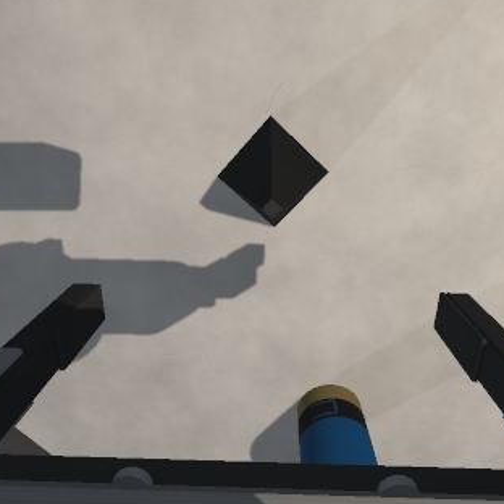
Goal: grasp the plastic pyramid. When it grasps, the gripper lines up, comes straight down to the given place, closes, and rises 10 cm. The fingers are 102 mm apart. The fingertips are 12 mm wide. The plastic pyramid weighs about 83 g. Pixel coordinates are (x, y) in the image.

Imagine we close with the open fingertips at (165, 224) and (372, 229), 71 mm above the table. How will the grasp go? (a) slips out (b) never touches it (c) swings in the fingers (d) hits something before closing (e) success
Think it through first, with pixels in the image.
Way in: clear.
The fingers overlap it by 7 mm from their tips.
They meet a corner or a slope.
That's too steep for friction to hold.
Answer: a
